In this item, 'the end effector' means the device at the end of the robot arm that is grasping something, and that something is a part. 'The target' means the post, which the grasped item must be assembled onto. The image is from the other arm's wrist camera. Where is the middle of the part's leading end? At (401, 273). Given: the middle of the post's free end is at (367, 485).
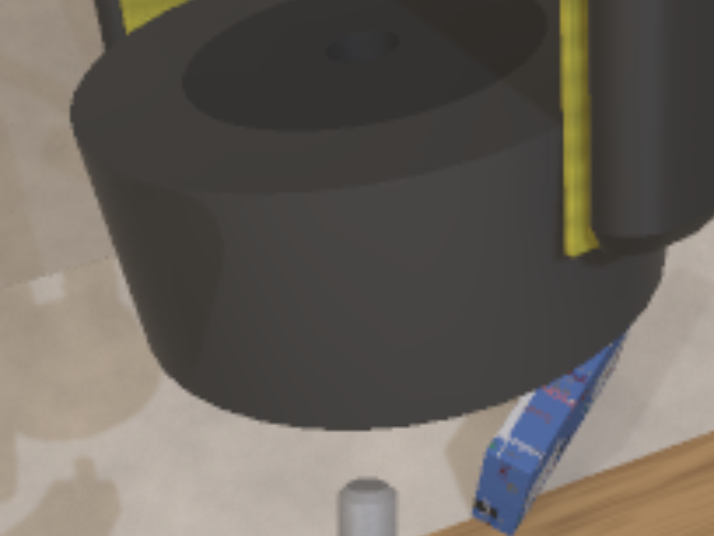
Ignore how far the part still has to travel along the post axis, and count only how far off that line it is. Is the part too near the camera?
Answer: No

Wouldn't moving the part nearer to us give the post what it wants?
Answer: Yes

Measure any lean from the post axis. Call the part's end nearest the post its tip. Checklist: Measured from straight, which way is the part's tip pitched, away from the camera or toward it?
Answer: The tip is pitched 20° away from the camera.
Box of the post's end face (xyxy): [346, 478, 388, 492]
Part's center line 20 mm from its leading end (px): (366, 69)
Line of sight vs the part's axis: 60°

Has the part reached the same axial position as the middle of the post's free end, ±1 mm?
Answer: No
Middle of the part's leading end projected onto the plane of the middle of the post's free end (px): (402, 472)
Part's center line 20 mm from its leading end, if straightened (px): (400, 50)
